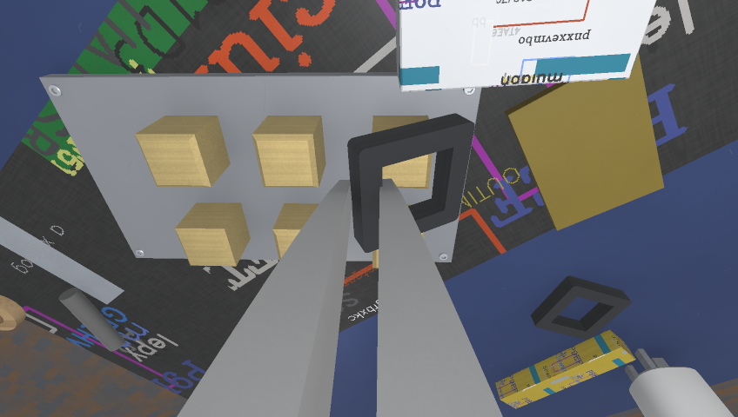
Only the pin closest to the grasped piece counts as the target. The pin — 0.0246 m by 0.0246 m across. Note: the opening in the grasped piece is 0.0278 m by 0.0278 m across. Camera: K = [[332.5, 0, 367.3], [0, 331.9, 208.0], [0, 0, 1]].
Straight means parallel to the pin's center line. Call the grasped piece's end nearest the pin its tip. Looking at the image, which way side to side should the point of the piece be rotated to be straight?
Right
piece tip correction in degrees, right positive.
27
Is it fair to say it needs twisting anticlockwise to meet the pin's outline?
No
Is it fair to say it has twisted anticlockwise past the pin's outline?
Yes
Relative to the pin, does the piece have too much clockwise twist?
No.
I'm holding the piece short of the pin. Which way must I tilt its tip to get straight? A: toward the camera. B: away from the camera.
B
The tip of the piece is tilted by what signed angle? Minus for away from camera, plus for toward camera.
+8°
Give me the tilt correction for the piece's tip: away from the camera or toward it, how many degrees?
Away from the camera, 8°
